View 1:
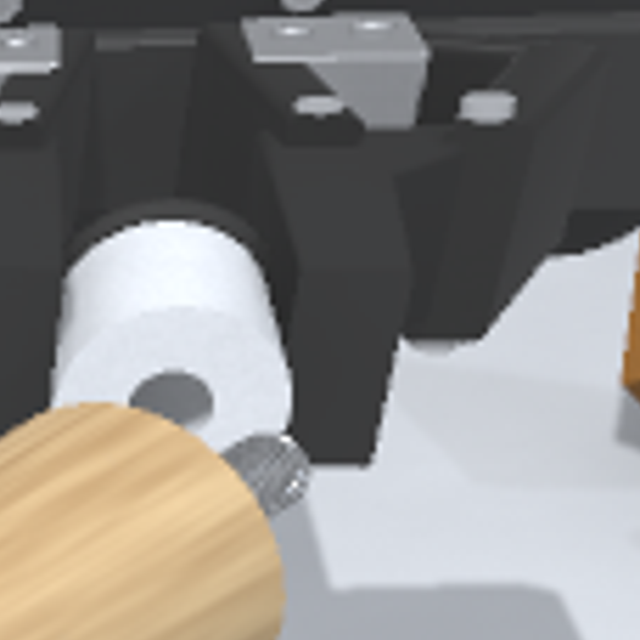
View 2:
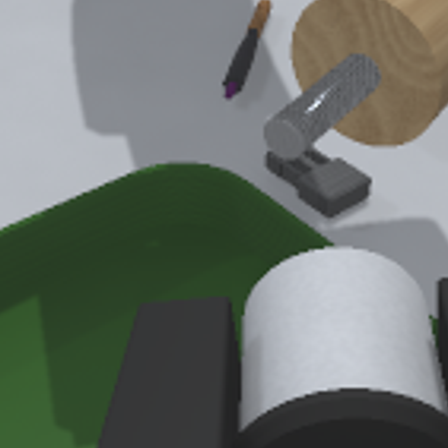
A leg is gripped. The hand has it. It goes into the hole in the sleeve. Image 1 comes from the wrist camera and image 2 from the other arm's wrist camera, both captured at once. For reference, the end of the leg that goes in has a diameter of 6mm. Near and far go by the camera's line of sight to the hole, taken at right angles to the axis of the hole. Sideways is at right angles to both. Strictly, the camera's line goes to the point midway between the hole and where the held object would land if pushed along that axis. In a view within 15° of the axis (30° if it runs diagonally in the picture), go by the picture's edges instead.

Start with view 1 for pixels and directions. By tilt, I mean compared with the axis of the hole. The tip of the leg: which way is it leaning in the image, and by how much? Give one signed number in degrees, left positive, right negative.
-33°
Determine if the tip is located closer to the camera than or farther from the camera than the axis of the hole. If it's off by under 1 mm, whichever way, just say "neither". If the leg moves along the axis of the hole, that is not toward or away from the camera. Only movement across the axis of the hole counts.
Closer
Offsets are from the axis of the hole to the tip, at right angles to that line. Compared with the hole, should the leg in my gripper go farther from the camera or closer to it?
It should go farther from the camera.
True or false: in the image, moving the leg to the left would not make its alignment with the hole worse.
True
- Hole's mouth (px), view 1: (170, 407)
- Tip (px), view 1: (272, 467)
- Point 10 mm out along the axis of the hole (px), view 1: (177, 459)
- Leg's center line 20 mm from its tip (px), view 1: (114, 565)
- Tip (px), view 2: (281, 140)
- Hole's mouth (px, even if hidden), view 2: (335, 321)
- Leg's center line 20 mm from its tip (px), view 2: (363, 71)
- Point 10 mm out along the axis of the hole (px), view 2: (330, 265)
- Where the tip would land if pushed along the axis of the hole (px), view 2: (284, 265)
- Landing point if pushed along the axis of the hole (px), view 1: (240, 326)
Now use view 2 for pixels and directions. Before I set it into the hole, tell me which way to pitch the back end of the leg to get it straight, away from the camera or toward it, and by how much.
Away from the camera by 3°
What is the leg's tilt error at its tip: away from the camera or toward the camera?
The tip is off by 3° away from the camera.
